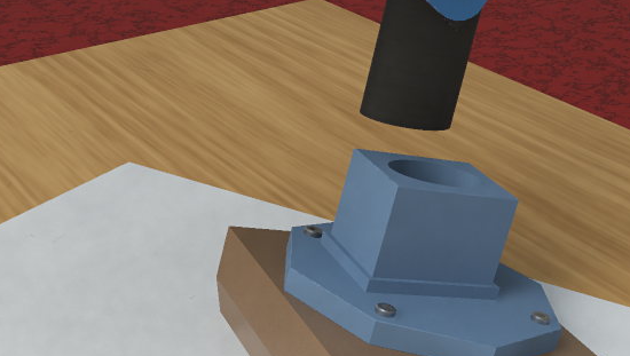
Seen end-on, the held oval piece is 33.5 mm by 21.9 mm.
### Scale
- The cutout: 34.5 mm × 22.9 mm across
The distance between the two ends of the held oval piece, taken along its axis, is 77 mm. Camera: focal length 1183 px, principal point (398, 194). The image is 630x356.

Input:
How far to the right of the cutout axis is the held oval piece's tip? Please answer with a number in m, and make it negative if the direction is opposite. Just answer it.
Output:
-0.0147
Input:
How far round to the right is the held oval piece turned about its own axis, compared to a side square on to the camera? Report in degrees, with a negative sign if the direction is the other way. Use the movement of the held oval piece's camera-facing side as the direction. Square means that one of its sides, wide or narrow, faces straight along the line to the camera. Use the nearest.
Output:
+31
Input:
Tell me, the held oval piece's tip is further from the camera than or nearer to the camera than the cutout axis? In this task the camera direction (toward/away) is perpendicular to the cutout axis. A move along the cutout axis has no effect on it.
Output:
further
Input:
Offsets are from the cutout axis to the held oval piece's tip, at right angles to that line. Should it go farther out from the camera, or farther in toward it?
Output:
Farther in toward the camera, 16.0 mm.
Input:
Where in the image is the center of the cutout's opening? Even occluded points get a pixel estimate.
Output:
(436, 173)
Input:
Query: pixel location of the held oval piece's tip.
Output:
(405, 119)
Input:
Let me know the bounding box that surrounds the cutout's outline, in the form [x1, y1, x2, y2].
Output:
[388, 159, 482, 187]
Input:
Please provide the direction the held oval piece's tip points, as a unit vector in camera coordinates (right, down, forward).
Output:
[-0.24, 0.92, 0.30]
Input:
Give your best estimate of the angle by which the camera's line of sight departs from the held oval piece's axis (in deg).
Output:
76
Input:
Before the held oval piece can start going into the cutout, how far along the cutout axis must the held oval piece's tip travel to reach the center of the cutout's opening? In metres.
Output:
0.0109 m
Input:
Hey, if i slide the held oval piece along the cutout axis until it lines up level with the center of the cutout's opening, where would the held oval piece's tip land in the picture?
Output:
(397, 149)
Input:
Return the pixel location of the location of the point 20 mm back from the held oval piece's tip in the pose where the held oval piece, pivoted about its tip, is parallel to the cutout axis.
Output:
(421, 62)
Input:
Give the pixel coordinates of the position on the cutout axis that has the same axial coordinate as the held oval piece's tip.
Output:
(445, 142)
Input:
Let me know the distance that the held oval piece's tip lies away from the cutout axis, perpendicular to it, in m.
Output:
0.0217
